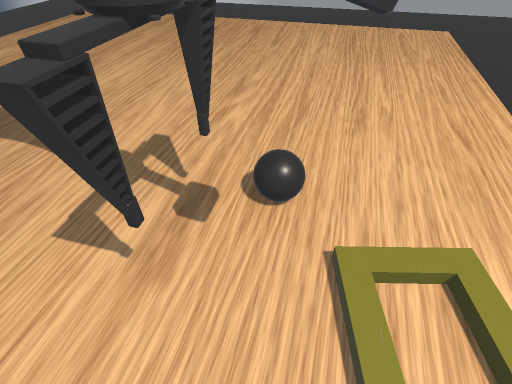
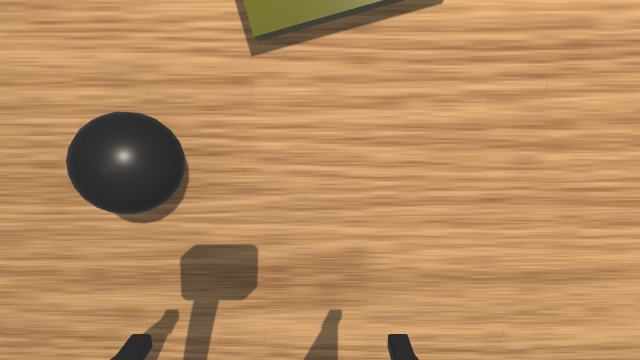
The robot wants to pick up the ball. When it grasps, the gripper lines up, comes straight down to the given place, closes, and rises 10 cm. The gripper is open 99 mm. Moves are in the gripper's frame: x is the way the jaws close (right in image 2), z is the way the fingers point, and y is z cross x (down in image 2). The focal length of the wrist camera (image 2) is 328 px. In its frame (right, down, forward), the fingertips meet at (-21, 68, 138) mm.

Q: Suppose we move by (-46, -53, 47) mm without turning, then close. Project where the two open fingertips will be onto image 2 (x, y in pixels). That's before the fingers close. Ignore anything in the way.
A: (93, 187) and (285, 187)

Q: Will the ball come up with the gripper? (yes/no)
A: no

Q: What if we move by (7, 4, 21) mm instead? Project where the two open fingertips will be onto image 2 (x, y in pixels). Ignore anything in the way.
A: (189, 315) and (393, 314)

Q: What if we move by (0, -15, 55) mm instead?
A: (196, 247) and (369, 247)
